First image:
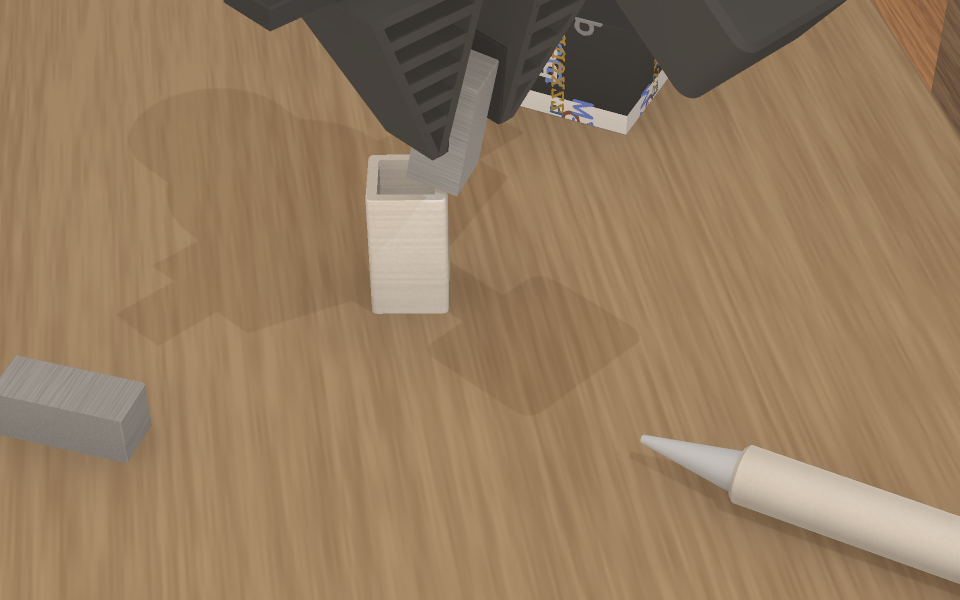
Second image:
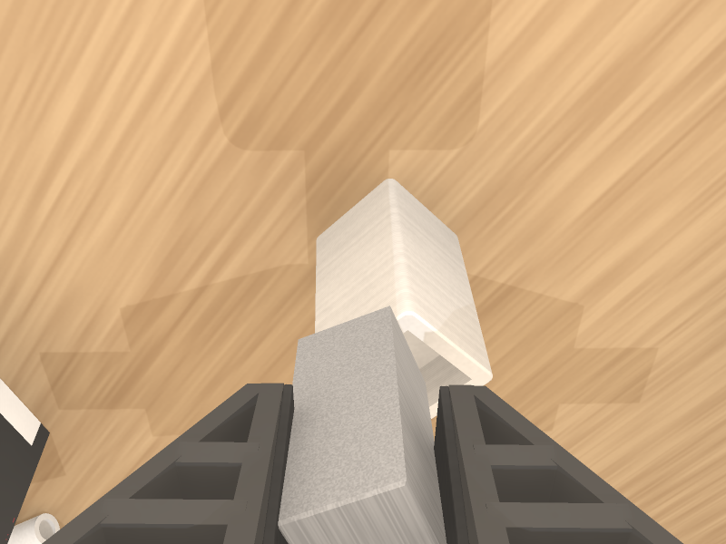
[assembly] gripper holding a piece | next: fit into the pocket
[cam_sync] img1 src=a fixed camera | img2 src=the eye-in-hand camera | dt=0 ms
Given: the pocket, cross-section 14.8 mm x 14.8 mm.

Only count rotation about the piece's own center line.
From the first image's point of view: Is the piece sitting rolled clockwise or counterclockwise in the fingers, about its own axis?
Counterclockwise
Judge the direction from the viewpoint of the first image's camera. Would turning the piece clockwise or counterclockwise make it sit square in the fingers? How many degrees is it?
23° clockwise
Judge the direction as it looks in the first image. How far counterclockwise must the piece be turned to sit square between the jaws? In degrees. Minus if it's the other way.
-23
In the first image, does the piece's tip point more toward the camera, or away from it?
Away
